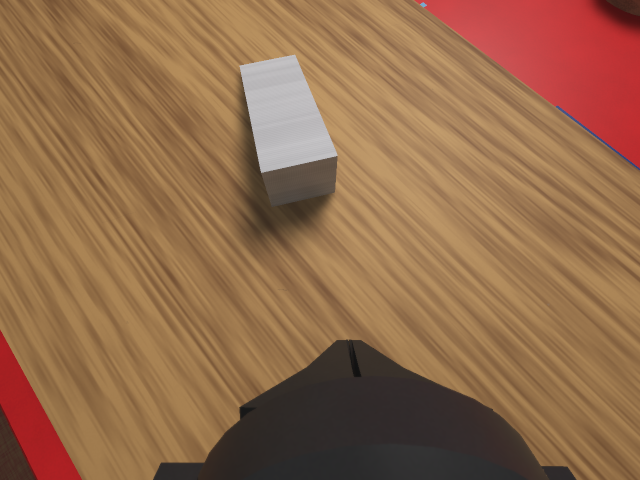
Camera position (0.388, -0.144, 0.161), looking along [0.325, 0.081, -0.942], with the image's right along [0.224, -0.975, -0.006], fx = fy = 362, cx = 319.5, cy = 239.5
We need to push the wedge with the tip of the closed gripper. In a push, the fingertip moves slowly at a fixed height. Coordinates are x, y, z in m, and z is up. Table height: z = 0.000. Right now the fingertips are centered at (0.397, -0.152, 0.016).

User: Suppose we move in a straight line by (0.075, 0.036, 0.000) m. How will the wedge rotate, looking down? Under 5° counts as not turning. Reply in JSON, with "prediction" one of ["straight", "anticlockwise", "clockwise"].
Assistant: {"prediction": "straight"}
